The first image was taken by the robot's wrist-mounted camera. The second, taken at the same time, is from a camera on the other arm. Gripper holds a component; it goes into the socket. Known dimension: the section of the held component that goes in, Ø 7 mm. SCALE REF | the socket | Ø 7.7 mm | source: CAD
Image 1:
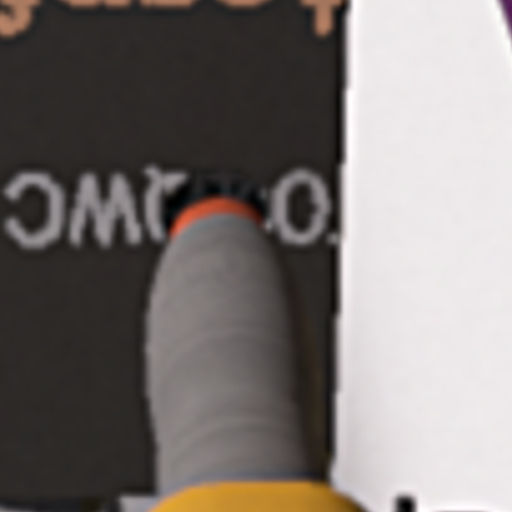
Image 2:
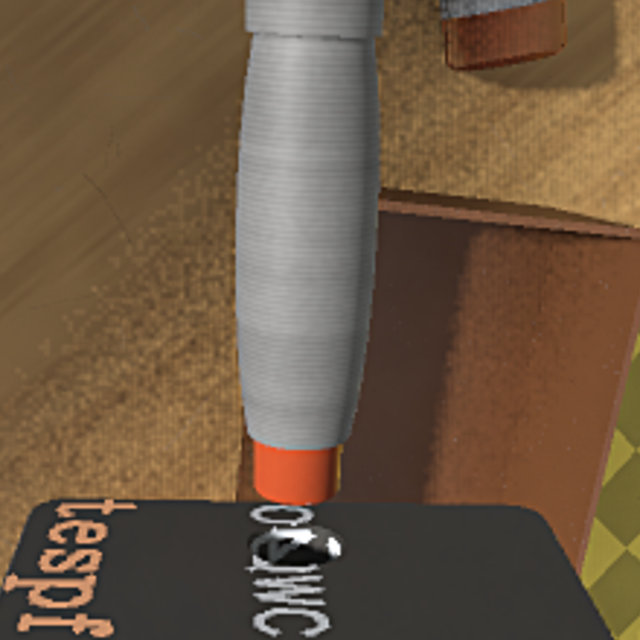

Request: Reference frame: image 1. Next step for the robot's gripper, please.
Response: It's lined up and straight, so slide it straight in.
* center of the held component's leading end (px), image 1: (220, 244)
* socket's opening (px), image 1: (217, 220)
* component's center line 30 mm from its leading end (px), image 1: (240, 435)
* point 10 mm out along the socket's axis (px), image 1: (223, 272)
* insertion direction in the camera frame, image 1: [-0.07, -0.42, 0.91]
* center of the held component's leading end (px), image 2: (296, 488)
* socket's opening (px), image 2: (296, 544)
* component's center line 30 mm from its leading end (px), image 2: (311, 89)
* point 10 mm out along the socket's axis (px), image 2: (300, 431)
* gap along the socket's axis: 5.1 mm
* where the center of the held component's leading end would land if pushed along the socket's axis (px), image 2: (294, 544)
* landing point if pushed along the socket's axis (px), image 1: (217, 218)
